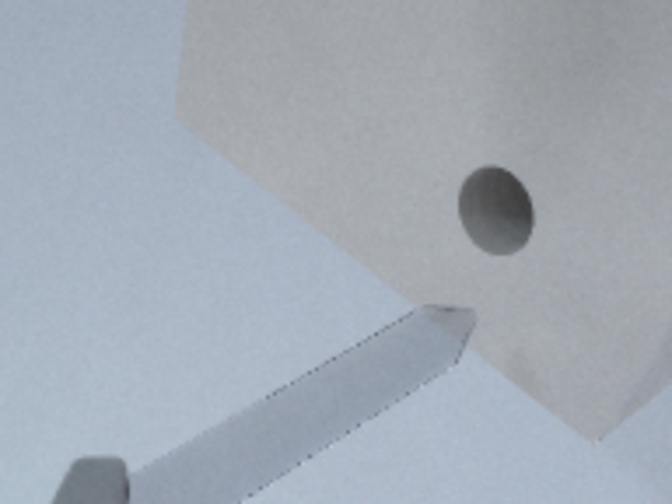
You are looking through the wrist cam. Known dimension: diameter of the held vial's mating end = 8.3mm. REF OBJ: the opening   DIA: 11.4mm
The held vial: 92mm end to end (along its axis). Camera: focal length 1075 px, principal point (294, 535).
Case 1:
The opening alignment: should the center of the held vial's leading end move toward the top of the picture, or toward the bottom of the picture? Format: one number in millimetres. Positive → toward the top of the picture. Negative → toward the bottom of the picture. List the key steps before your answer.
Tip at (471, 315), opening at (495, 212)
Gap along the axis ≈ 9.4 mm
Pushed straight in, it lands at (514, 288)
Its miss has a component of 76.5 px toward the bottom of the picture
Scale that way ≈ 7.93 px/mm
Offset = 76.5 / 7.93 = 9.6 mm
=> 9.6
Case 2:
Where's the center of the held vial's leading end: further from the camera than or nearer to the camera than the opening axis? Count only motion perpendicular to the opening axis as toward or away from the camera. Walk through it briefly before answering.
Tip at (471, 315), opening at (495, 212)
Gap along the axis ≈ 9.4 mm
Pushed straight in, it lands at (514, 288)
Its miss has a component of 18.4 px further from the camera
Scale that way ≈ 6.28 px/mm
Offset = 18.4 / 6.28 = 2.9 mm
=> Further
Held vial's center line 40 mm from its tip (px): (240, 456)
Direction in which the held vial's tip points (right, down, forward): [0.69, -0.48, 0.54]
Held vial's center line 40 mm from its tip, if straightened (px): (240, 456)
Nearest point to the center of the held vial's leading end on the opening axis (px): (449, 236)
